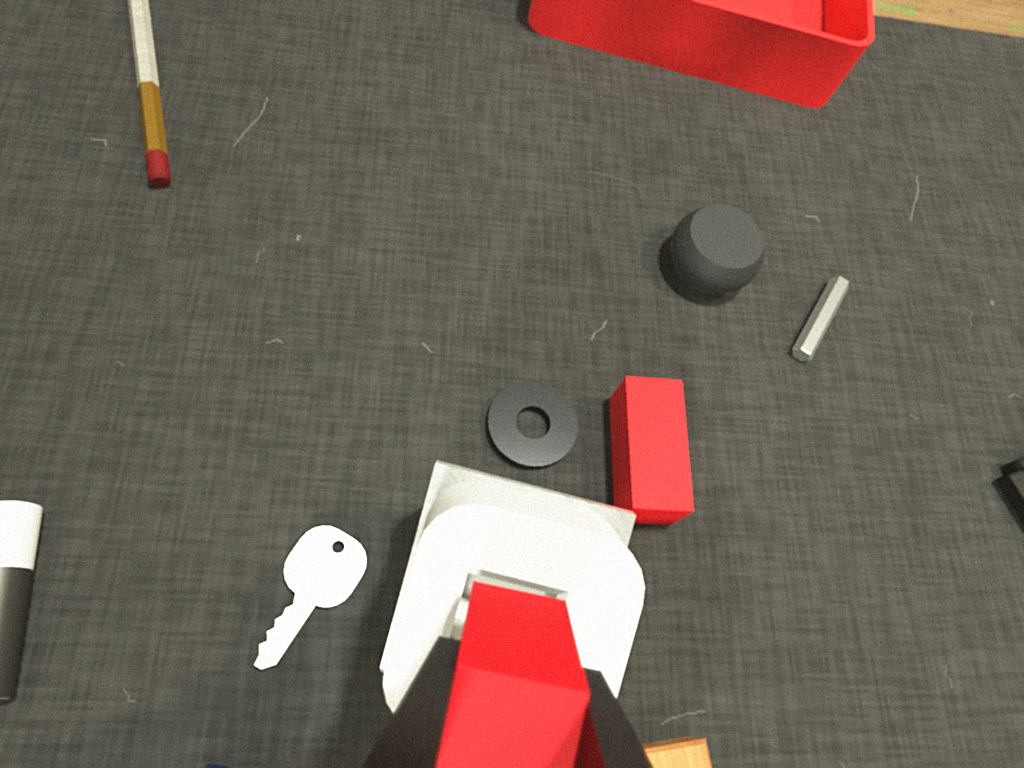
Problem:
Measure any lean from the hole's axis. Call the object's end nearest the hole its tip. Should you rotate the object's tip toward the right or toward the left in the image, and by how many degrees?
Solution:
Toward the left, 2°
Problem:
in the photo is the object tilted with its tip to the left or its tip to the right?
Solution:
right
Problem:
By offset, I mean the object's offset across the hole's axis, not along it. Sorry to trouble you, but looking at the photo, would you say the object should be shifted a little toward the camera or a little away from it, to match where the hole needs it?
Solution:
away
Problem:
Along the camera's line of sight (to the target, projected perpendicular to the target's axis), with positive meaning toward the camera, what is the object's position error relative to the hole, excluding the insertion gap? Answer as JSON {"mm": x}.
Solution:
{"mm": 1.5}
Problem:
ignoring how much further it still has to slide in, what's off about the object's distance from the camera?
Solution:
it's too close
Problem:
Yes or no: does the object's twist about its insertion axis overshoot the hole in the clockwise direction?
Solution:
No
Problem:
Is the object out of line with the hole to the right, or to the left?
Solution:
right
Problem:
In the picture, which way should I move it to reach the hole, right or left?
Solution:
left
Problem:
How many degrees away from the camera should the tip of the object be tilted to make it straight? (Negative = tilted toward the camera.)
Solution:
-2°
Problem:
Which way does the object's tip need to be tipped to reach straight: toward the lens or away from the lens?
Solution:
Toward the lens, by 2°.
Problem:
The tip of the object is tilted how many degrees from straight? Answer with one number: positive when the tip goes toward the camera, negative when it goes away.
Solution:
-2°
